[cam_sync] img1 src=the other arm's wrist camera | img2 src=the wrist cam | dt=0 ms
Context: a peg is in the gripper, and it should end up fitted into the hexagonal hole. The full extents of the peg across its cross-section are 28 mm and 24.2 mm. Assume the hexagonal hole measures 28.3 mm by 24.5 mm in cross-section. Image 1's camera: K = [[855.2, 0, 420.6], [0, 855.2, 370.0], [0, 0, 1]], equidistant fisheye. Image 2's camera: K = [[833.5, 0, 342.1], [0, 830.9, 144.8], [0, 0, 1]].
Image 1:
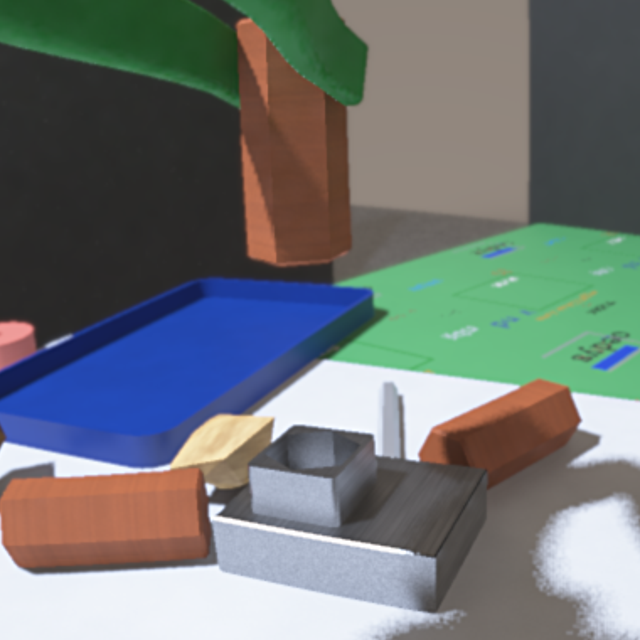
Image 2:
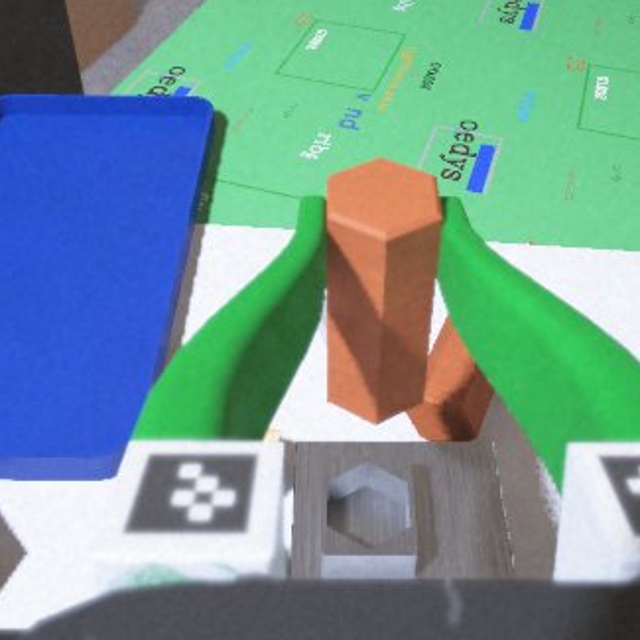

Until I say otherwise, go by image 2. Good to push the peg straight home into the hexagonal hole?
Yes. It's lined up and straight, so push it straight in.
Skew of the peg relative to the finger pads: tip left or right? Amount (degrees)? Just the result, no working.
0 degrees
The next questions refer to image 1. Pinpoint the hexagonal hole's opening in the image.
(312, 449)
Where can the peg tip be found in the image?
(300, 255)
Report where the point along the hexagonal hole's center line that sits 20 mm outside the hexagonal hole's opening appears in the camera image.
(308, 385)
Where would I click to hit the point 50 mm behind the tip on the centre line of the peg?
(292, 69)
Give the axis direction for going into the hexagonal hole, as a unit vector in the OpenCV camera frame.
[0.02, 0.94, 0.34]
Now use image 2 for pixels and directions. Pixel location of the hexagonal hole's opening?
(368, 503)
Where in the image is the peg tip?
(374, 382)
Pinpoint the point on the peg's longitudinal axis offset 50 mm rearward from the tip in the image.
(381, 239)
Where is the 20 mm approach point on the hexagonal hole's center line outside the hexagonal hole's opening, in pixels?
(370, 465)
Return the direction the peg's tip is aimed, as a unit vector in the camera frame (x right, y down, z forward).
[-0.01, 0.81, 0.59]
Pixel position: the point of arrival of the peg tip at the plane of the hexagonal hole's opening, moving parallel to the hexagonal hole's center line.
(368, 503)
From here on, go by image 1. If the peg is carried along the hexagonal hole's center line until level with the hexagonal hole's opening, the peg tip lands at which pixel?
(312, 449)
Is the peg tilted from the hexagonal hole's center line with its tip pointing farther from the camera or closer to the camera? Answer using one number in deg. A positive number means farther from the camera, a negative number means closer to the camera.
0
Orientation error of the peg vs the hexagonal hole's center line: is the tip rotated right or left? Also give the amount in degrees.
0 degrees
